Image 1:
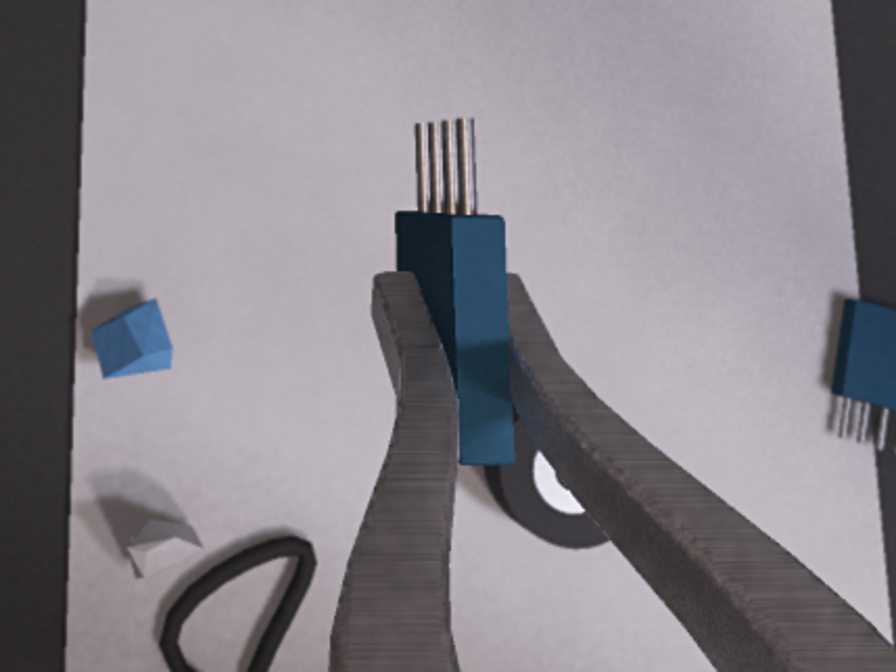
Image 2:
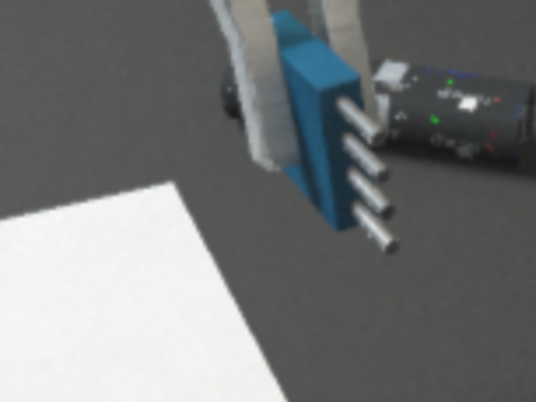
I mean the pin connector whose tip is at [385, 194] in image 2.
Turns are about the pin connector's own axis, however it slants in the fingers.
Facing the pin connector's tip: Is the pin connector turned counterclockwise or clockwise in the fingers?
Counterclockwise
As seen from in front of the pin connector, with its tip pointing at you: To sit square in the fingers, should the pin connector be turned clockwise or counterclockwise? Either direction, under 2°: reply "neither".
Clockwise
